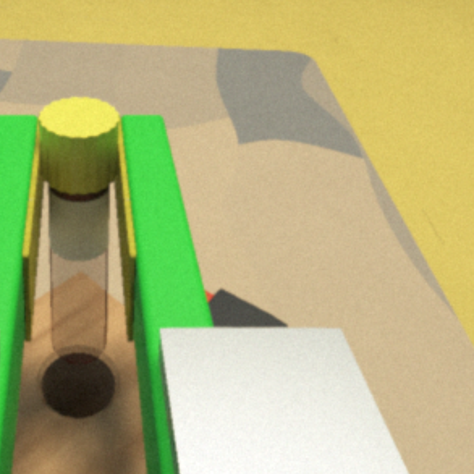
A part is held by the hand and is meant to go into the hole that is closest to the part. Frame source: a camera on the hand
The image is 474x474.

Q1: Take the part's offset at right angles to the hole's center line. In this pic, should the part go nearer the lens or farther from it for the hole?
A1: Nearer

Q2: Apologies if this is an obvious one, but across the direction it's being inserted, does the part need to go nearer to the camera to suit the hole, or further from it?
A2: nearer
